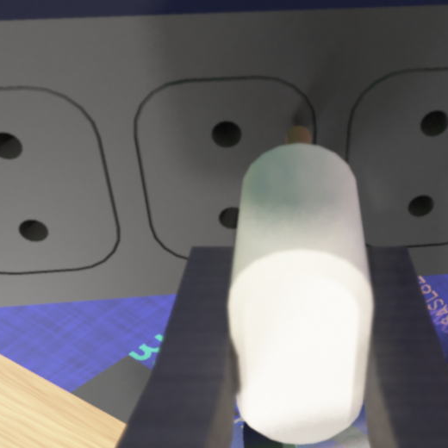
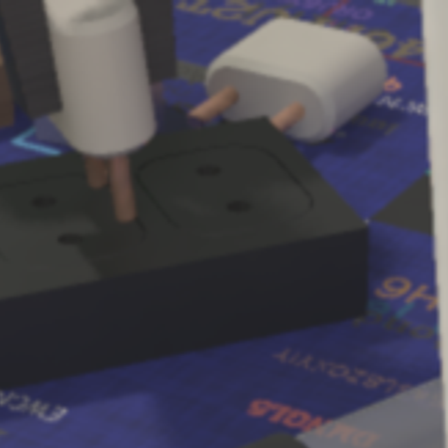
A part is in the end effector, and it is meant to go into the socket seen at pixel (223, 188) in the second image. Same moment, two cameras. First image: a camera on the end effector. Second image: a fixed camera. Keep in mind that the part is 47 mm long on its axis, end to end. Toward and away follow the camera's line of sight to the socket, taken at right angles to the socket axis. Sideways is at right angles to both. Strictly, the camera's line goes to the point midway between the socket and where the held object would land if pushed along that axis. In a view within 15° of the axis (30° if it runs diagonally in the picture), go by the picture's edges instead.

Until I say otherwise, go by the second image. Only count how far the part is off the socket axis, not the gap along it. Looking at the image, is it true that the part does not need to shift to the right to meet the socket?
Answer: No

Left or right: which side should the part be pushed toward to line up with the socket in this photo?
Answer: right

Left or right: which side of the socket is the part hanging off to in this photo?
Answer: left

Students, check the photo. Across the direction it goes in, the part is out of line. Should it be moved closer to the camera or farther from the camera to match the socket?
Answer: Farther

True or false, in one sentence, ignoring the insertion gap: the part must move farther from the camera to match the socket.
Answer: True, it must move farther from the camera.

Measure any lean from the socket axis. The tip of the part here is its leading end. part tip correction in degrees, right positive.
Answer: -7

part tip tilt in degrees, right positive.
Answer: 7
